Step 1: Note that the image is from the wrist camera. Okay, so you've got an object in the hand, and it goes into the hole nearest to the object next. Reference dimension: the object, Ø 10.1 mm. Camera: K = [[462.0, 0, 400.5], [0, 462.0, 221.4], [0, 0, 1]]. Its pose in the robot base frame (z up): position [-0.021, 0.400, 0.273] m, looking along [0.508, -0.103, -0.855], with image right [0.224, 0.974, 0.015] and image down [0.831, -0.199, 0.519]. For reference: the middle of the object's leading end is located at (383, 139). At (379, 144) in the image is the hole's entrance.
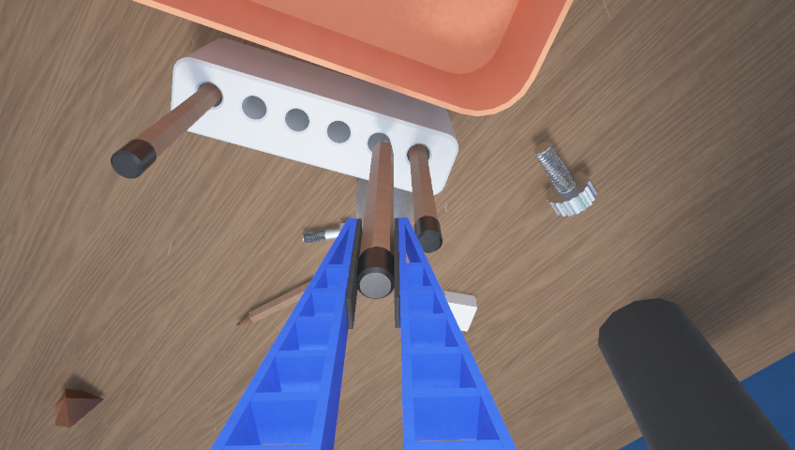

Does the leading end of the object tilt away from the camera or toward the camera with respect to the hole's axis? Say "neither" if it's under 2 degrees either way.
Away
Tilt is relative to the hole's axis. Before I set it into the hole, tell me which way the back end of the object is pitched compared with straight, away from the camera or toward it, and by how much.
Toward the camera by 3.5°
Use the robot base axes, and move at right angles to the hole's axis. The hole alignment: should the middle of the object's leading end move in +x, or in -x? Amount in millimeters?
+x, 3.8 mm
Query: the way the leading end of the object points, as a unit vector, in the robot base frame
[0.06, -0.01, -1.00]
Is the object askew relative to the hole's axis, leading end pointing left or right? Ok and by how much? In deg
Right, 0.3 degrees
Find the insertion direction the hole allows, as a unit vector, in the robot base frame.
[0.00, 0.00, -1.00]
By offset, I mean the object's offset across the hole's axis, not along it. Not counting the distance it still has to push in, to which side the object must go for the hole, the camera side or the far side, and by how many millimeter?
To the far side, 4.7 mm.
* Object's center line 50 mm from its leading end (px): (381, 178)
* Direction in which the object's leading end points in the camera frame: [-0.02, -0.47, 0.88]
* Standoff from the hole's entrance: 5.2 mm
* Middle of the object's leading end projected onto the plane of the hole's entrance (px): (384, 136)
